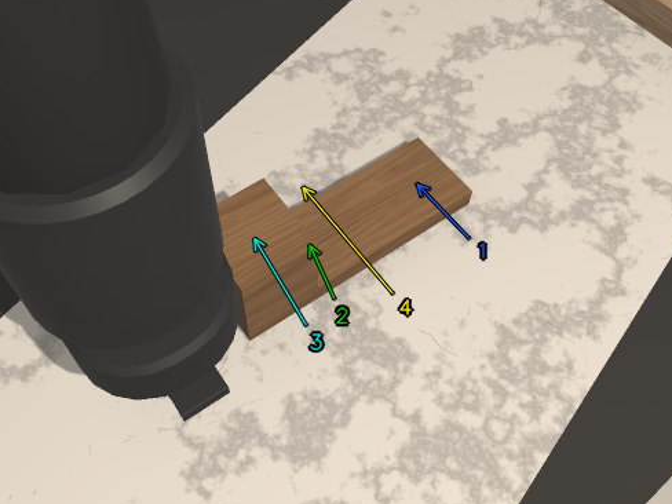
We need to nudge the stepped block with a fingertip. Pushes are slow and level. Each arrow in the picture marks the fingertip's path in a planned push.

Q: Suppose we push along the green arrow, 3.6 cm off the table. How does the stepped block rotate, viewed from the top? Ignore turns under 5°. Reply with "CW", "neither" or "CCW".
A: neither

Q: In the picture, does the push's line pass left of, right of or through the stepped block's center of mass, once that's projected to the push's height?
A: Through it

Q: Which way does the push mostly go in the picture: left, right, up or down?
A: up

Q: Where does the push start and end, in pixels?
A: From [334, 298] to [310, 245]
